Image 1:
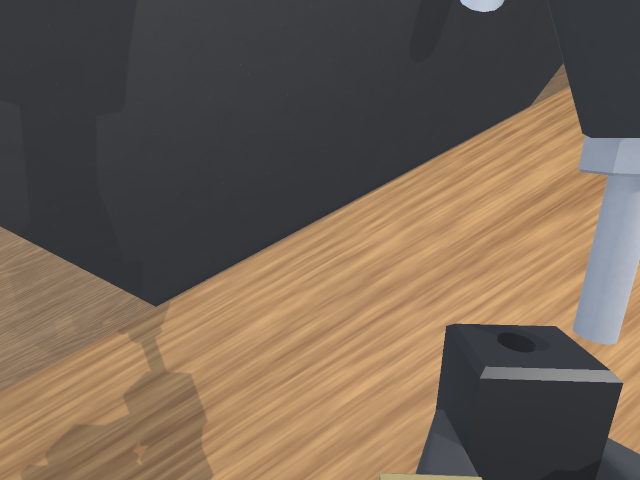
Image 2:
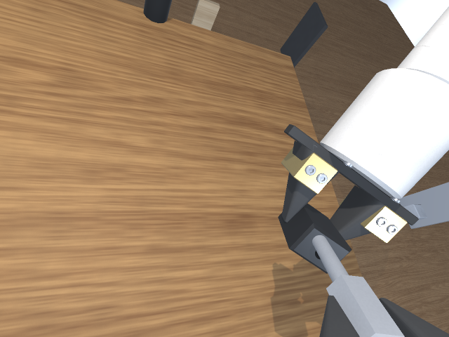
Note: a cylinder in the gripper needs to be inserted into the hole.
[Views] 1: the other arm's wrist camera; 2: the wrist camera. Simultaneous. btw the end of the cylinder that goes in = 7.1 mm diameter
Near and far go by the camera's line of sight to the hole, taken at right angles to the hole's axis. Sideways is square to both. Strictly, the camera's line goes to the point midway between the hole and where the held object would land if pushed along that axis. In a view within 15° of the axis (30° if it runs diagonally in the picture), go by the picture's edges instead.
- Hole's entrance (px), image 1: (515, 342)
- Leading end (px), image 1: (594, 334)
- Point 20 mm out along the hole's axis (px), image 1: (531, 257)
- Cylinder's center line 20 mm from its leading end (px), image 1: (618, 237)
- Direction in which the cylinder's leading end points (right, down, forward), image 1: [-0.01, 0.96, 0.26]
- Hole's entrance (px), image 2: (322, 253)
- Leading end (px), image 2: (319, 241)
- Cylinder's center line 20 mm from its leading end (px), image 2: (335, 268)
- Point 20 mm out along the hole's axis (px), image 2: (337, 280)
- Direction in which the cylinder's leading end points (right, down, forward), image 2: [0.05, -0.29, 0.96]
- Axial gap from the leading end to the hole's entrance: 6.4 mm
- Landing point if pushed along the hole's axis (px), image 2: (315, 234)
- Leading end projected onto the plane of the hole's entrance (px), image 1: (587, 362)
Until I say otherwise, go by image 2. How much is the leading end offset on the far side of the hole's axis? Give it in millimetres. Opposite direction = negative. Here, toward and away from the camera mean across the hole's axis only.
-12.7
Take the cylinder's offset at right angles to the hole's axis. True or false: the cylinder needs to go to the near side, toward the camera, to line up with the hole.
False
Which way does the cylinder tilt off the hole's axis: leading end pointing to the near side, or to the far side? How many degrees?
0.0°
